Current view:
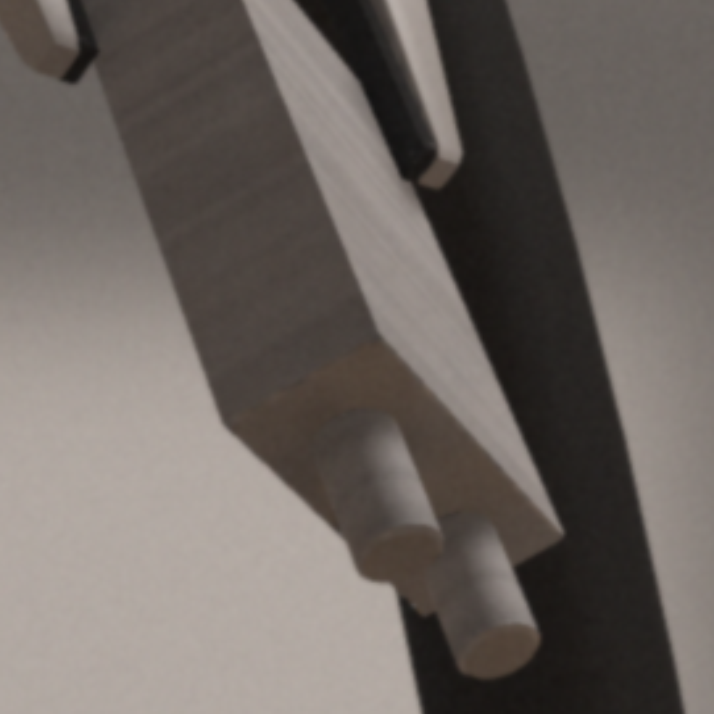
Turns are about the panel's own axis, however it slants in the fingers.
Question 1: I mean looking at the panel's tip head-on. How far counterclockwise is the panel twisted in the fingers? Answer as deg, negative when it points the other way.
-28

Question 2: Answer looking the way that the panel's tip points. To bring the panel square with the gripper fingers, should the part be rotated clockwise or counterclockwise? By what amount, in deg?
Clockwise, 28 degrees

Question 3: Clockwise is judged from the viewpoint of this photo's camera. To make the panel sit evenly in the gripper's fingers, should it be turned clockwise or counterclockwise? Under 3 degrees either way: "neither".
Counterclockwise

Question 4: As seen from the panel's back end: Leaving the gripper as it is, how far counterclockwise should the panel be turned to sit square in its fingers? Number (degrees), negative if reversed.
-28
